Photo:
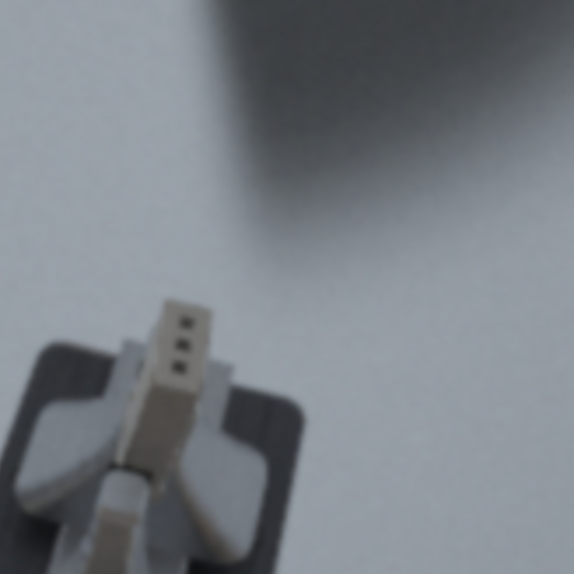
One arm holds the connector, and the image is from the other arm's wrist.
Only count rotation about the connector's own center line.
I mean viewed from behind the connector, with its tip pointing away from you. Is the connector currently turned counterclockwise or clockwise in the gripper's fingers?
Clockwise

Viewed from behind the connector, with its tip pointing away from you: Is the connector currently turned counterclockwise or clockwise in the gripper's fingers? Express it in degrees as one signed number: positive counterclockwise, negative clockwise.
-5

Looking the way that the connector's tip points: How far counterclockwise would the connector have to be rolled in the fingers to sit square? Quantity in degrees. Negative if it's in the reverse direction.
+5

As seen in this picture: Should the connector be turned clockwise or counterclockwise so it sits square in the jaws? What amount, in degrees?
Clockwise, 5°
